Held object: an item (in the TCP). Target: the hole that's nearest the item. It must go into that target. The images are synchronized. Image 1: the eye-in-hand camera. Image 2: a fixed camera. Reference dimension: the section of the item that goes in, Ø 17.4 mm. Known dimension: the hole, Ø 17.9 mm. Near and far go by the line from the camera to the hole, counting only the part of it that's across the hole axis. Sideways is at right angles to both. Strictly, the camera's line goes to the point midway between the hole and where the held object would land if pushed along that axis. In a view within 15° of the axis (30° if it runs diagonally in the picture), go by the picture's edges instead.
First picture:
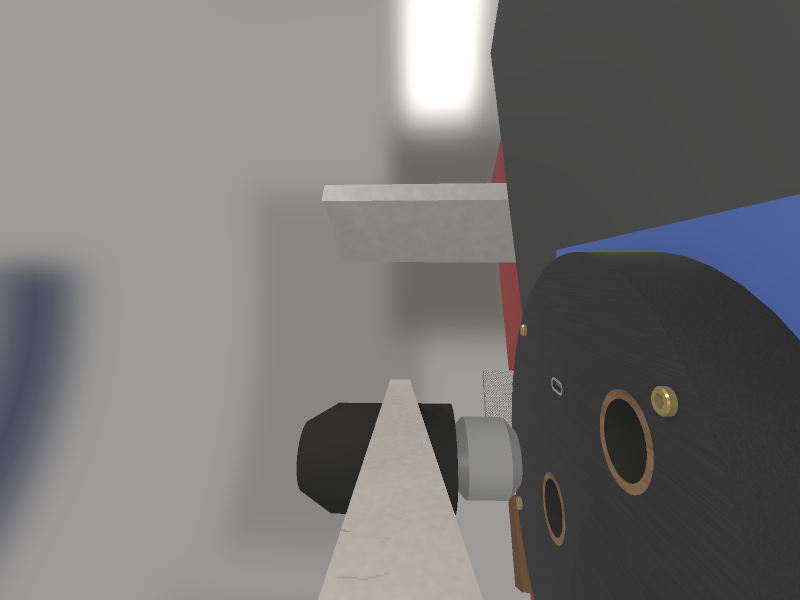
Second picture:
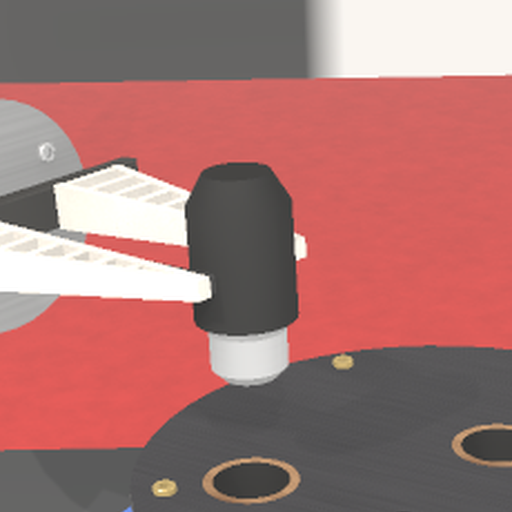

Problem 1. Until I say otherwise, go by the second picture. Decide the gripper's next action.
Move the item 1.1 mm left and 4.4 mm closer to the camera. Then slide it straight in.
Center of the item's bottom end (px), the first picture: (514, 457)
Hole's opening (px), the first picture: (623, 439)
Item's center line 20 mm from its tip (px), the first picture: (425, 456)
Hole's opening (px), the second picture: (251, 480)
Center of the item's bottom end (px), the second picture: (250, 375)
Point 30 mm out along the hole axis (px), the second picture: (245, 360)
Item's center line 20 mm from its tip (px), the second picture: (244, 291)
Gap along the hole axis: 24.3 mm
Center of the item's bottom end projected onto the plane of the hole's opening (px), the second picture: (255, 471)
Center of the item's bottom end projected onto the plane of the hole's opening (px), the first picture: (626, 461)
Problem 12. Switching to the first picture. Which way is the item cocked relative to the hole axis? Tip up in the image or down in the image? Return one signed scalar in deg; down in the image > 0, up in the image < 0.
-1
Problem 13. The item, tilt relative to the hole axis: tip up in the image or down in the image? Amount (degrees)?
1° up
